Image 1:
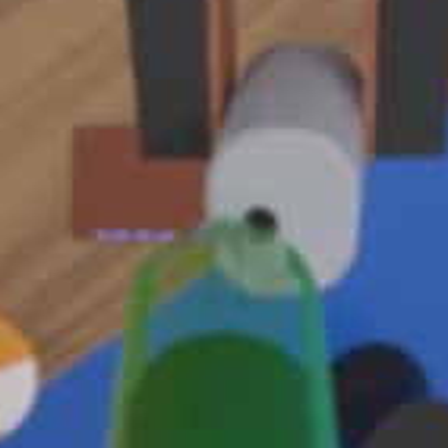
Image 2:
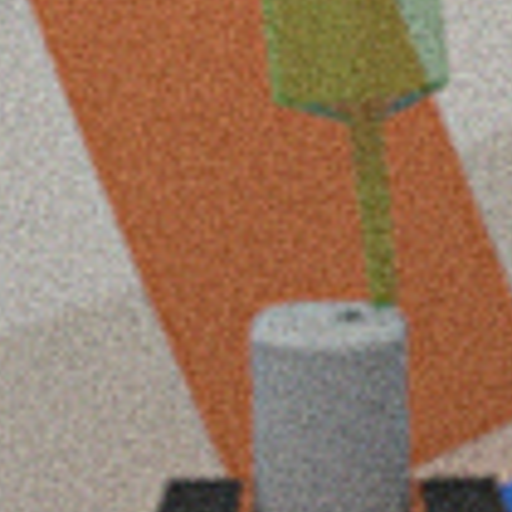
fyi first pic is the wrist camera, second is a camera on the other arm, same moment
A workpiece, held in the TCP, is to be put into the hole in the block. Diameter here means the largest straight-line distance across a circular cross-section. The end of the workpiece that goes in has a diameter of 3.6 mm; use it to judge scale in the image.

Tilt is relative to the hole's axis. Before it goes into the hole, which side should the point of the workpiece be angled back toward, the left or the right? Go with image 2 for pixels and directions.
It should be angled back toward the left.
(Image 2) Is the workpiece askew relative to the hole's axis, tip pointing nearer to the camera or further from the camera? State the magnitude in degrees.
1° nearer
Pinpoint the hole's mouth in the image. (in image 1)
[259, 226]
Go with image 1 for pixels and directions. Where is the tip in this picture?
[225, 229]
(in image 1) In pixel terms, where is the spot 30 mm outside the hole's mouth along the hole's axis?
[232, 339]
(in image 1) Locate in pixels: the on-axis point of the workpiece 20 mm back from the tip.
[224, 304]
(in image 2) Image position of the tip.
[384, 305]
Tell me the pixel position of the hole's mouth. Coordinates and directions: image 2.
[351, 317]
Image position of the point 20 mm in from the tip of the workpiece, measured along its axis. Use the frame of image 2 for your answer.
[364, 120]
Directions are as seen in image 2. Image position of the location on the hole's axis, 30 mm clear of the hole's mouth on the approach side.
[347, 37]
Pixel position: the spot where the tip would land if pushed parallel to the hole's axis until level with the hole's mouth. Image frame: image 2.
[385, 317]
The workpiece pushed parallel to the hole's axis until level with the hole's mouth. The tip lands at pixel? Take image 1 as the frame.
[226, 224]
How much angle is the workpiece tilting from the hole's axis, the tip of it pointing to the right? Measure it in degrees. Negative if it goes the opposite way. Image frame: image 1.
-5
